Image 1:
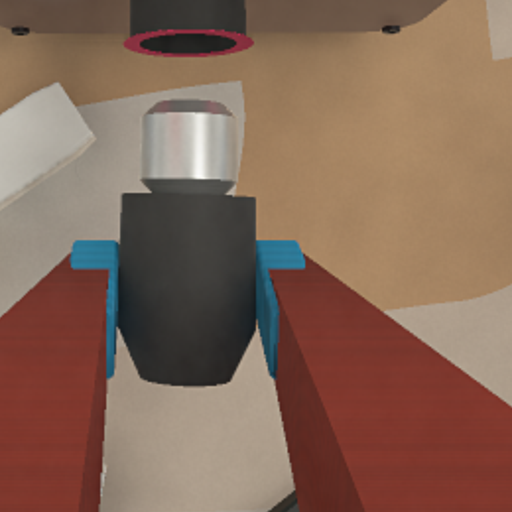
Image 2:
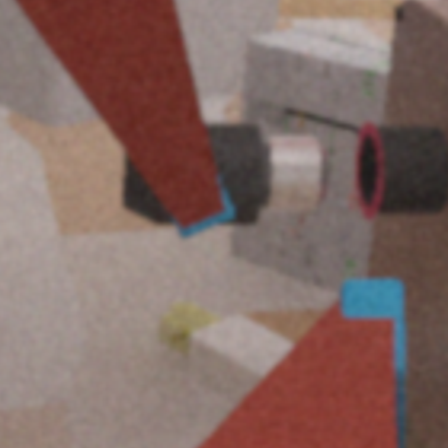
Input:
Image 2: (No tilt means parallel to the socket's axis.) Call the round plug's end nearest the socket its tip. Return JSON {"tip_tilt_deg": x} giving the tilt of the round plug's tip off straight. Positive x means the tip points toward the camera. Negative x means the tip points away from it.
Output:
{"tip_tilt_deg": 2}
